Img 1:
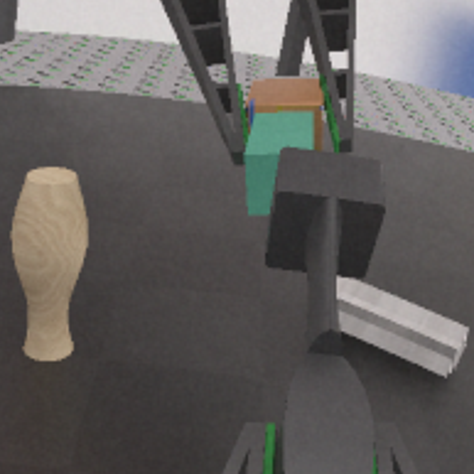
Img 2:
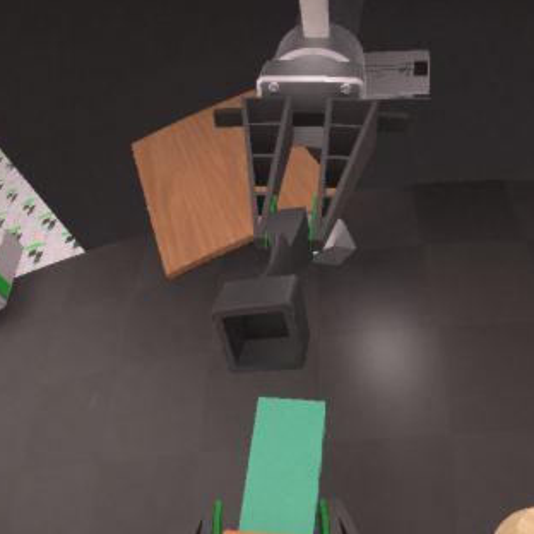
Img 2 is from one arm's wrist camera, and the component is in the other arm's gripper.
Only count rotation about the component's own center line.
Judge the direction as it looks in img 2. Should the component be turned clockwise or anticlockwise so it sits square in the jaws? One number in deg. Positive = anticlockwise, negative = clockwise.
-10
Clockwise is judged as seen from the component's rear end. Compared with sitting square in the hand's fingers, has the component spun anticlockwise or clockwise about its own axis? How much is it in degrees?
10° clockwise
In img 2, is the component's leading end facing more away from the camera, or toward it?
Toward
